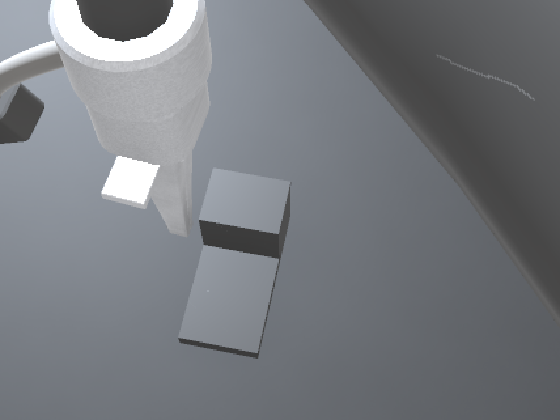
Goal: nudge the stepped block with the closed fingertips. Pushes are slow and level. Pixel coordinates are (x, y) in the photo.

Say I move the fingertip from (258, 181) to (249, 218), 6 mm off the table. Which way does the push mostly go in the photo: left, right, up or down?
down

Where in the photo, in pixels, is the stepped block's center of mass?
(242, 239)

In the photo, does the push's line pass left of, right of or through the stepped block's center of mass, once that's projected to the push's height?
Through it

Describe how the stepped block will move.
It slides along with almost no turn.
